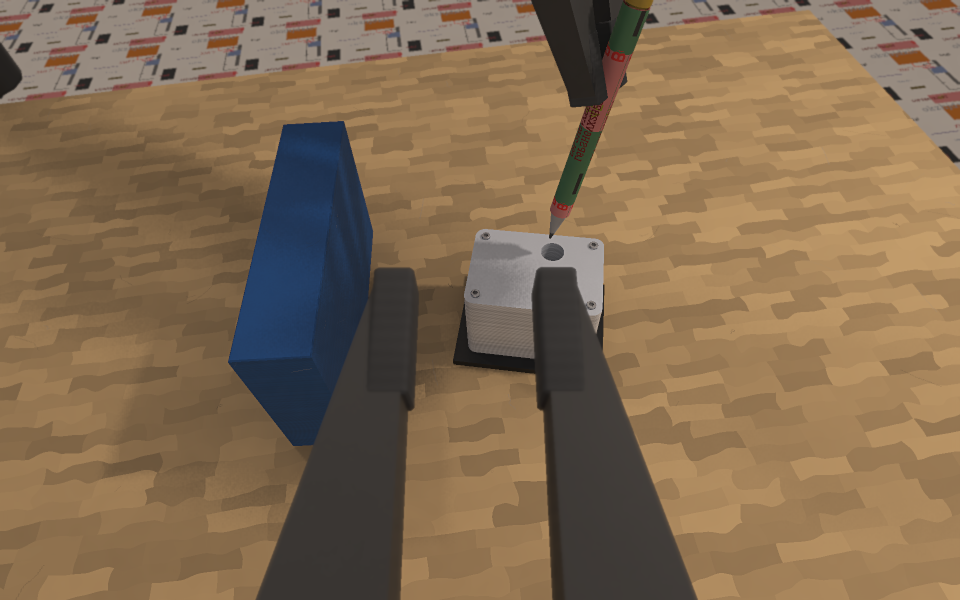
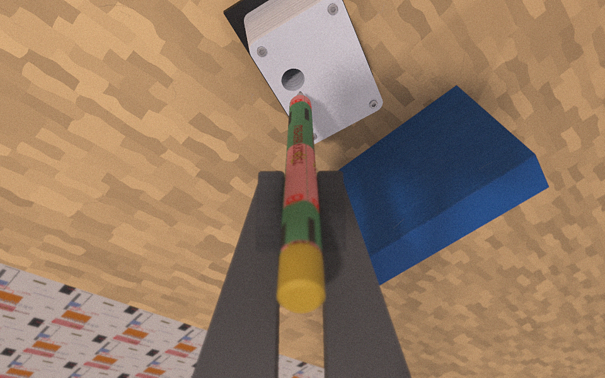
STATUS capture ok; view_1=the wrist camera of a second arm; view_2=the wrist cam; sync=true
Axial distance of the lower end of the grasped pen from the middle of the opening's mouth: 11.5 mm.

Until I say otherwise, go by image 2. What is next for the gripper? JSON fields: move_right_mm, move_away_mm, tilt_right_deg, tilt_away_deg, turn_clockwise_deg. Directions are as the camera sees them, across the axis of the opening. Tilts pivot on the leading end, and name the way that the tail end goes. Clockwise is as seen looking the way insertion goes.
{"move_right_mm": -1.2, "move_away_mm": -1.9, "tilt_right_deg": 7, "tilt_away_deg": 10, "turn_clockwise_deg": 0}
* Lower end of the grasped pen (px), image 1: (549, 238)
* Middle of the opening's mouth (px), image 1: (552, 251)
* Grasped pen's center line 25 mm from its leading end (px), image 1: (563, 200)
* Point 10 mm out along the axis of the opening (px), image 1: (553, 239)
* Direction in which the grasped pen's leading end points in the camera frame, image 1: [-0.16, 0.63, 0.76]
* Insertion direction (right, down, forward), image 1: [0.04, 0.58, 0.81]
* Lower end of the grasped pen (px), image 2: (300, 92)
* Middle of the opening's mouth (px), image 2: (293, 80)
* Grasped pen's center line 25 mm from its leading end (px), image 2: (300, 111)
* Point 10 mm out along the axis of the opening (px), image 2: (296, 88)
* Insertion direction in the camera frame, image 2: [-0.17, -0.63, 0.76]
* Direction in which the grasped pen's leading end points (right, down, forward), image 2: [0.00, -0.55, 0.84]
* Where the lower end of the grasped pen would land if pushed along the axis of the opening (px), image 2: (296, 82)
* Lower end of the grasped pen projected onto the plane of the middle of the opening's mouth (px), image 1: (548, 252)
